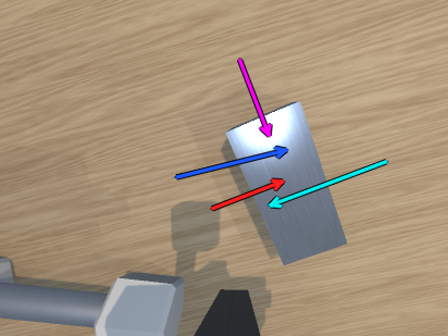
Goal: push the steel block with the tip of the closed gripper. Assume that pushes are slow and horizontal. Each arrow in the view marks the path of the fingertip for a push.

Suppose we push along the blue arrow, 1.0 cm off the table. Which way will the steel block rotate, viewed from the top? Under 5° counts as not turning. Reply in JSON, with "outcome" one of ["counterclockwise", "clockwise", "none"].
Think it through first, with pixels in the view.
The push goes from (177, 177) to (285, 150).
In the view, it goes mostly right.
The center of mass is at (287, 184).
The push's line passes above the center of mass.
Pushing right, above the center of mass, turns it clockwise.
Answer: {"outcome": "clockwise"}
